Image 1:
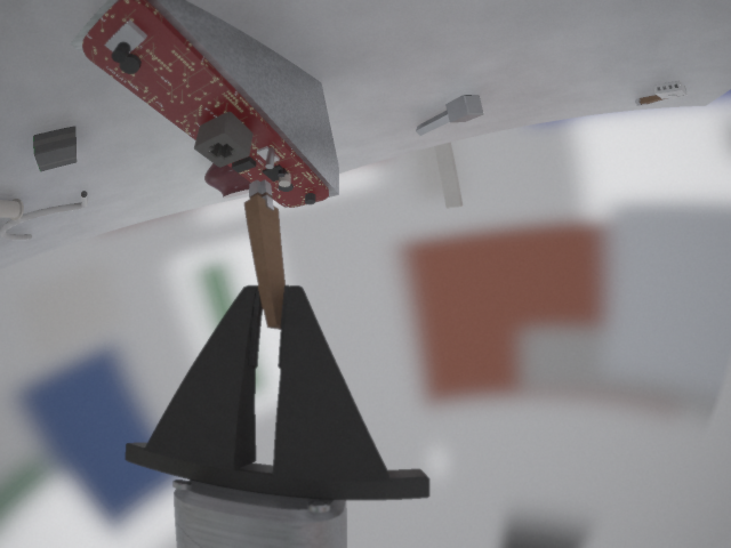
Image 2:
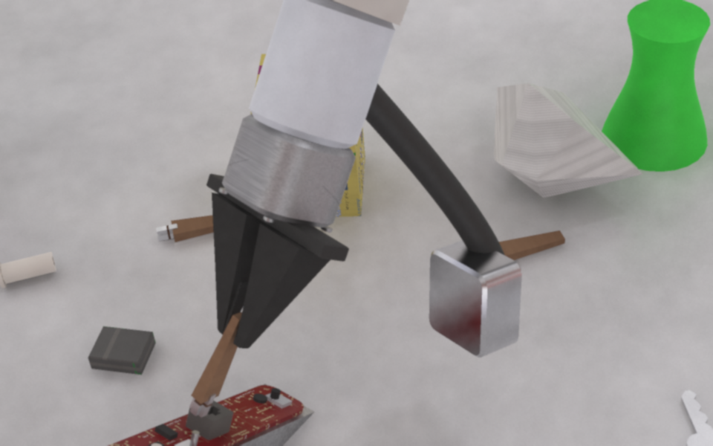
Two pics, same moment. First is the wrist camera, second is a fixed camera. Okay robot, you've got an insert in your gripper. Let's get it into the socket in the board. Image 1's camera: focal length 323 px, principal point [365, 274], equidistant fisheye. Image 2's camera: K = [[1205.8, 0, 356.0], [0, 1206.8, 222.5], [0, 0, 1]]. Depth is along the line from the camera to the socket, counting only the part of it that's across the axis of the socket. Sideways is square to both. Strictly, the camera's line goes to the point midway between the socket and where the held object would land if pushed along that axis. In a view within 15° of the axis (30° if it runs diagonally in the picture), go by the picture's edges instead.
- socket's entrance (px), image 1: [221, 151]
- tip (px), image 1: [259, 186]
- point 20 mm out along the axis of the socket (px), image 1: [212, 203]
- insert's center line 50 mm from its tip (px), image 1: [278, 322]
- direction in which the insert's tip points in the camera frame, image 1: [-0.24, -0.91, 0.33]
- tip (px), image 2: [197, 411]
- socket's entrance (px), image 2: [211, 409]
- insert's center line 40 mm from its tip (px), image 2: [231, 337]
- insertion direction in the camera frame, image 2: [-0.23, 0.92, 0.31]
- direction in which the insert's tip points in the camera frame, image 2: [-0.40, 0.83, 0.40]
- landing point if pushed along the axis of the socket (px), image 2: [194, 425]
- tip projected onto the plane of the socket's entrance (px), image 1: [261, 170]
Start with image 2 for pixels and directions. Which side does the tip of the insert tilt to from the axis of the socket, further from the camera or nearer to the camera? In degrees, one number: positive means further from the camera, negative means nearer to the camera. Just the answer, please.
+7
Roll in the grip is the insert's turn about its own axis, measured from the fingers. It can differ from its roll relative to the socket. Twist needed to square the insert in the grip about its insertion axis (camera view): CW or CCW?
CW
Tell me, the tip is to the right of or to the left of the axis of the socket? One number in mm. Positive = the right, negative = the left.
-5.7
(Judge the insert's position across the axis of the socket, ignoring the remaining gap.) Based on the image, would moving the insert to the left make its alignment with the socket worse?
Yes
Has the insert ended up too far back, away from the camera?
No
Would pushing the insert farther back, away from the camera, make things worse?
No
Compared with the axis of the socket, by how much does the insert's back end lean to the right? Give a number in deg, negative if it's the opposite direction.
+10
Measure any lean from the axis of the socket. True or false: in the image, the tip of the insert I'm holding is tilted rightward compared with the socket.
False
